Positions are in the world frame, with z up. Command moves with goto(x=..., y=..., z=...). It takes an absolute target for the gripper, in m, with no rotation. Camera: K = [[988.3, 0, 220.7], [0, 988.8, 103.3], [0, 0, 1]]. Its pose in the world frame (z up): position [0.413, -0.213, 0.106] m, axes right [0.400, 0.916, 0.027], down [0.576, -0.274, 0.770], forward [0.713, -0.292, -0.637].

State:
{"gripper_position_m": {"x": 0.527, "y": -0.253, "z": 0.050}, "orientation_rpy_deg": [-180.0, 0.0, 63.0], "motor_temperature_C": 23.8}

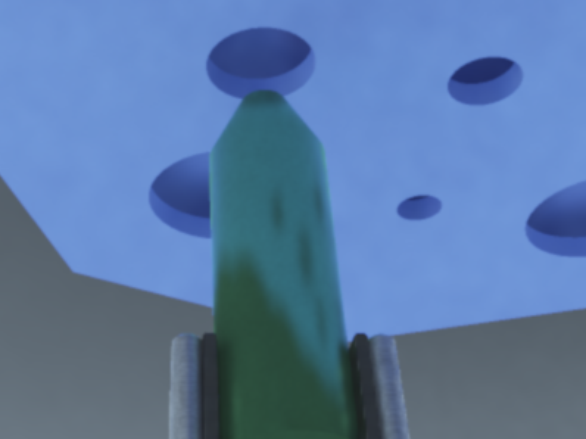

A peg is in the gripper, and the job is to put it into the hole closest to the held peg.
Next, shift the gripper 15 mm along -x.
goto(x=0.512, y=-0.253, z=0.050)
